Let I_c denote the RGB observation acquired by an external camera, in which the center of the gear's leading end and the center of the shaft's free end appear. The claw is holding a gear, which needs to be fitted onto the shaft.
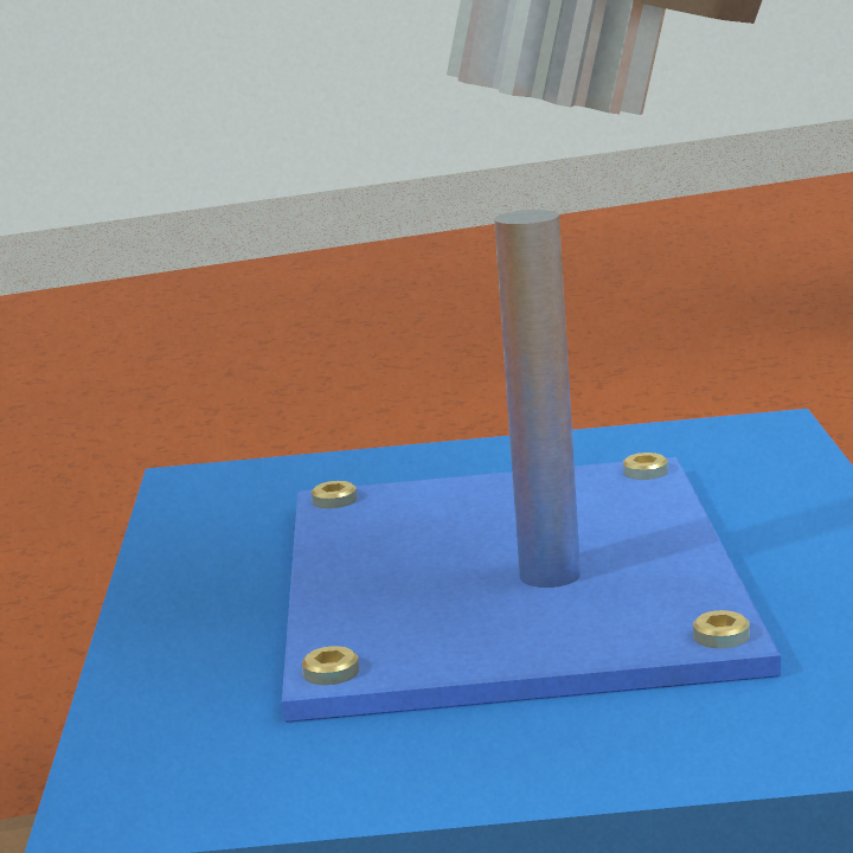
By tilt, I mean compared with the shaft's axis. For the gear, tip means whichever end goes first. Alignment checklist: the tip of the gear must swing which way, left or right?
right
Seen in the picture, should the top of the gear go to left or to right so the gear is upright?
left
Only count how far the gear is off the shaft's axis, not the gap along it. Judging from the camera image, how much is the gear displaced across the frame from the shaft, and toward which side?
3.0 mm toward the right
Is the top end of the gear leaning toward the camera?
No
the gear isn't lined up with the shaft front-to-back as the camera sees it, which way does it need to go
back, away from the camera
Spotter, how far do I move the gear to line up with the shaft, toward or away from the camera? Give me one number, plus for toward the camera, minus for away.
-1.3 mm
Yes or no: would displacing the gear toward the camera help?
No
